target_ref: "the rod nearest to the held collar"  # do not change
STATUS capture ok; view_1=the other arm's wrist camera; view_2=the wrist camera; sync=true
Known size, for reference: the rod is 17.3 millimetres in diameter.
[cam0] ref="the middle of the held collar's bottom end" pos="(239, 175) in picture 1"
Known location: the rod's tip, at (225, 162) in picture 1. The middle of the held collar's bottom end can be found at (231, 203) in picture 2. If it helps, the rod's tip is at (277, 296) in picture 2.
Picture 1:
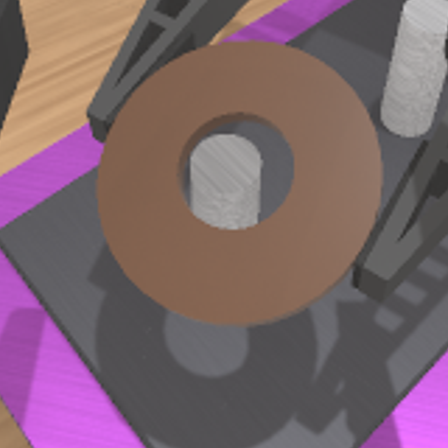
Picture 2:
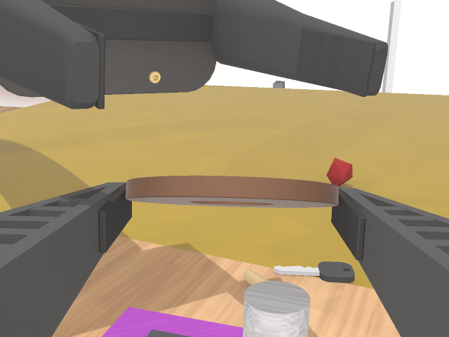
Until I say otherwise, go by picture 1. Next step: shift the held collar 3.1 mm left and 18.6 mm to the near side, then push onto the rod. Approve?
Not yet. That move goes the wrong way. Tilt the held collar's top 11° right and 18° to the far side, pivoting on its lower end. Shift the held collar 3.1 mm left and 18.6 mm to the far side. Then guide it straight on.
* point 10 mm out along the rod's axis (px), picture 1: (226, 136)
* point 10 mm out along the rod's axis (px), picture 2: (278, 261)
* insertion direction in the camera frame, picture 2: [-0.02, 0.97, 0.26]
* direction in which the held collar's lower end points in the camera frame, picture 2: [-0.03, 0.99, -0.11]
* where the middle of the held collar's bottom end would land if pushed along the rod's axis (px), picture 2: (229, 270)
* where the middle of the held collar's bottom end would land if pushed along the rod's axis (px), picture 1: (237, 230)
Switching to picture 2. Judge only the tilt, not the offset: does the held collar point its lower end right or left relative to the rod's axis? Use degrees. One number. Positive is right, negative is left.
1
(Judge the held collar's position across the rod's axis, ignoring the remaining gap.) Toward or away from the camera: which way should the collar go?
Toward the camera
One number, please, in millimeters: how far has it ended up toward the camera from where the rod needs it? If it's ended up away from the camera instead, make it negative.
-13.5 mm
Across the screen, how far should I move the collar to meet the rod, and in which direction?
13.2 mm to the right
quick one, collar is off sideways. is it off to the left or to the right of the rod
to the left
